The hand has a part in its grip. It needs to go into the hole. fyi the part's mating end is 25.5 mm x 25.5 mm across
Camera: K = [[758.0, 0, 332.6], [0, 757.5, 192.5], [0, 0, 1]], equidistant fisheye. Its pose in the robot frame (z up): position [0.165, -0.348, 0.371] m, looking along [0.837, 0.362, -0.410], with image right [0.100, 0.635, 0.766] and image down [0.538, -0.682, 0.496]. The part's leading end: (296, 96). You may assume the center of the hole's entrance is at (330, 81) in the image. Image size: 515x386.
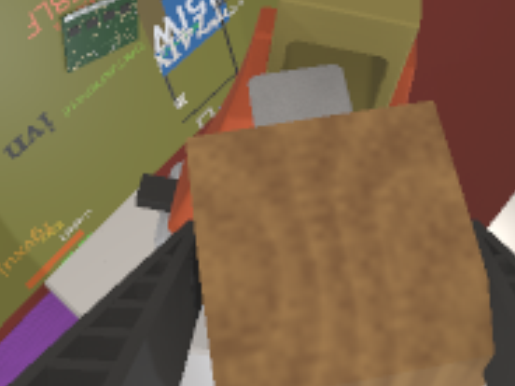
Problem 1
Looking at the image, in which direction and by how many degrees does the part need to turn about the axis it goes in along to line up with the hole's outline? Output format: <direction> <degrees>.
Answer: clockwise 10

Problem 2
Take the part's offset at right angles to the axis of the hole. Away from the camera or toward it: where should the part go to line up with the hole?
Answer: Toward it

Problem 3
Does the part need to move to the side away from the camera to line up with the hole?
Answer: No

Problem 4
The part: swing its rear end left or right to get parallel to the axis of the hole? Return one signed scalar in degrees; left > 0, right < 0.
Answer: 16

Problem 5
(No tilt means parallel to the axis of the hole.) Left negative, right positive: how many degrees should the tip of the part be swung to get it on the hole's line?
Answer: 16°

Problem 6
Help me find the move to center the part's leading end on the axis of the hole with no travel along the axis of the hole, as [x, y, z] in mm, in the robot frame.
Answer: [-1.9, 5.4, 7.9]

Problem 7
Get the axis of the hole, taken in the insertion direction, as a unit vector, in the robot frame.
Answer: [0.00, 0.83, -0.56]

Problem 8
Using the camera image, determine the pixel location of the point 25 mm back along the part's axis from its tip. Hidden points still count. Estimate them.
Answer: (311, 172)

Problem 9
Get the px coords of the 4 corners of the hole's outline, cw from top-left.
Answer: (289, 40), (389, 59), (367, 119), (277, 102)

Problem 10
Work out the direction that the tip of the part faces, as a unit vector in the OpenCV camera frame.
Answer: [-0.18, -0.86, 0.48]

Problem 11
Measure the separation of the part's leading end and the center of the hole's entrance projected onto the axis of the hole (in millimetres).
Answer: 4.0

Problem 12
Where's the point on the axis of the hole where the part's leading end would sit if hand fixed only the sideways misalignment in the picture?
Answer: (329, 92)

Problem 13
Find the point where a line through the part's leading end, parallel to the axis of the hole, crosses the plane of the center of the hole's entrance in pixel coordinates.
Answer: (297, 86)
